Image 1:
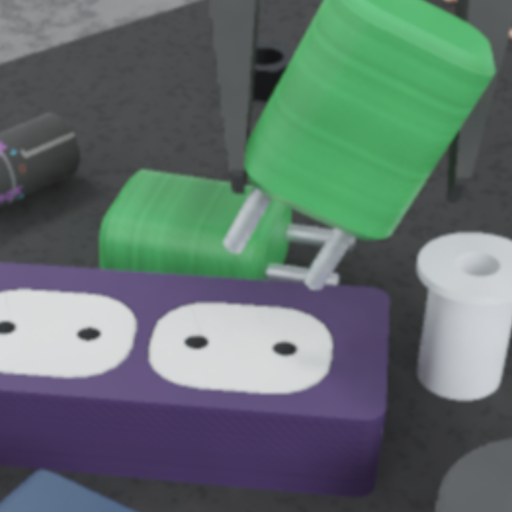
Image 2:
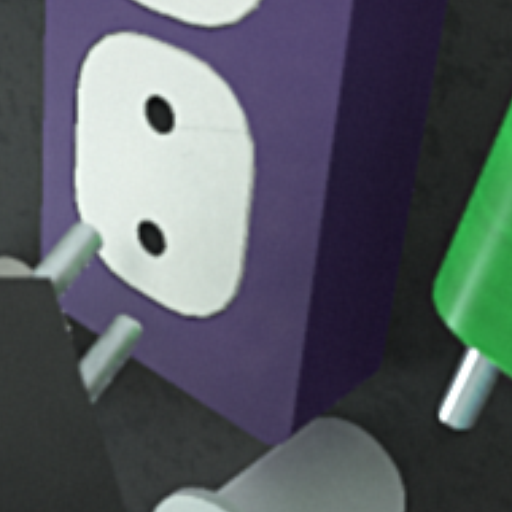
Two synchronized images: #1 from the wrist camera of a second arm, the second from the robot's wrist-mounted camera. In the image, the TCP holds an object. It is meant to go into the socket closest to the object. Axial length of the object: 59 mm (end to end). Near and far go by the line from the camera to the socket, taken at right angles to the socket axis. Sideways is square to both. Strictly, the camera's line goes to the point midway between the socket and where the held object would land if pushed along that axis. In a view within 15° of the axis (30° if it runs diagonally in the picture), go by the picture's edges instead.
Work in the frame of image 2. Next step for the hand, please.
Swing the object's back end 21 degrees toward the top of the picture and 14 degrees toward the viewer, pivoting on its leading end. Shift the object 9.1 mm toward the top of the picture and 1.8 mm away from the viewer. Then slide it straight in.
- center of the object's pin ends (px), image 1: (272, 266)
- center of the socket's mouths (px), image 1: (240, 345)
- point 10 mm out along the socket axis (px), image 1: (242, 306)
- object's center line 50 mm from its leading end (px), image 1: (396, 57)
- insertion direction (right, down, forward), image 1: [0.04, 0.74, 0.67]
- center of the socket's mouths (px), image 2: (155, 178)
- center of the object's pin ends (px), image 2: (112, 280)
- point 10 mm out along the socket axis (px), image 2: (102, 203)
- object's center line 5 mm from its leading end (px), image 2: (88, 309)
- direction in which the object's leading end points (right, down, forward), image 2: [0.61, -0.67, 0.42]
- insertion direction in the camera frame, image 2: [0.73, -0.30, 0.61]
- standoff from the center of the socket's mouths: 15.5 mm
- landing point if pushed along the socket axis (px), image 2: (195, 235)
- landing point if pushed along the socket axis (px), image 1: (268, 327)
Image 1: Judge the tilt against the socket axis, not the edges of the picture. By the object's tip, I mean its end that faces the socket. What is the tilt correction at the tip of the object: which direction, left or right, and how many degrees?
Right, 25°
